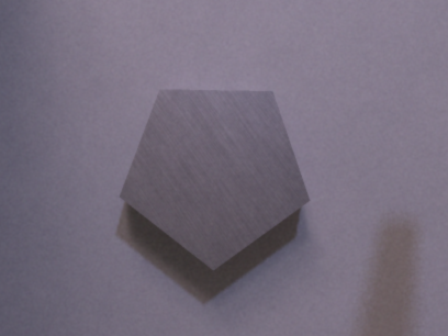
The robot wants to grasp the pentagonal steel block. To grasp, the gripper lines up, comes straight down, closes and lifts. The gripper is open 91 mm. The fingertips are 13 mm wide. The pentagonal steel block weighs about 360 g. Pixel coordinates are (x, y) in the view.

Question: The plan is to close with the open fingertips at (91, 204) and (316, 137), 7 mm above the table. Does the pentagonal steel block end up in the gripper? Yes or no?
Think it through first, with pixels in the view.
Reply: Way in: clear.
The fingers overlap it by 7 mm from their tips.
Width at the pads: 66 mm
Once gripped, the pads press on it head-on.
Weight: about 360 g
Center of mass: (214, 169), 2 mm horizontally from the middle of where it's gripped
The pads can hold that.
Answer: Yes
